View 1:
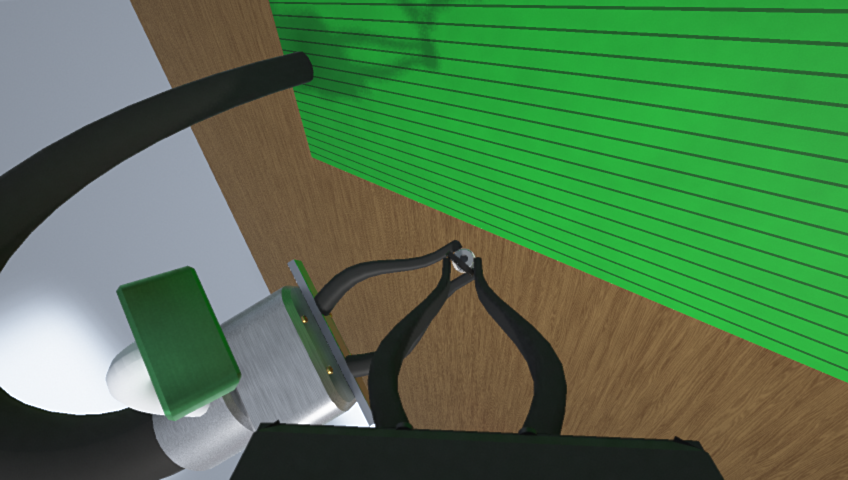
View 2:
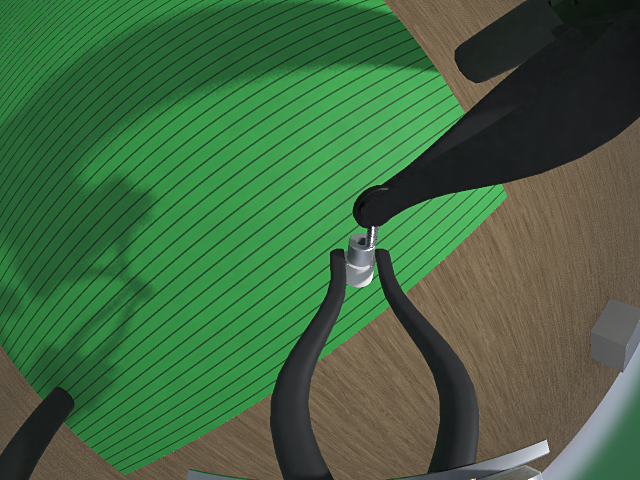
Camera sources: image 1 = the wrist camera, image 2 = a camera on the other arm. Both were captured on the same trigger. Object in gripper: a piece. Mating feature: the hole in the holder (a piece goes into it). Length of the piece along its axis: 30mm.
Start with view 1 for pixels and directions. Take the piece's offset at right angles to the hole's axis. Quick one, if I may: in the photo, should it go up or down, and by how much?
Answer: Up, 4.8 mm
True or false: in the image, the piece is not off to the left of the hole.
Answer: False
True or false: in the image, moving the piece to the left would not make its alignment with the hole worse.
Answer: False
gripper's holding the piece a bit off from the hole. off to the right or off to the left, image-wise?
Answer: to the left
